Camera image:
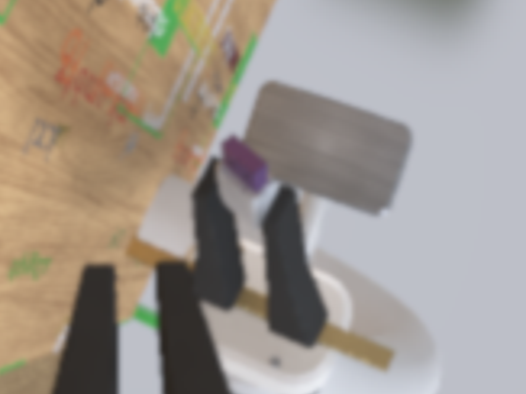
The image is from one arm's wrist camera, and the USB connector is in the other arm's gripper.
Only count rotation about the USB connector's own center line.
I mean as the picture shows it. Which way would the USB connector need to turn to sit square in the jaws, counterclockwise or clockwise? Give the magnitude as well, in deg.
Counterclockwise, 19.5°

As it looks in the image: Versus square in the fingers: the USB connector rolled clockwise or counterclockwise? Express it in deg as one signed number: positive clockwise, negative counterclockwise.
19.5

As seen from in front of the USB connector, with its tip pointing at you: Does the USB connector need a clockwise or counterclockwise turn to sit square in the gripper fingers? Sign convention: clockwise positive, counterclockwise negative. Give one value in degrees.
-19.5
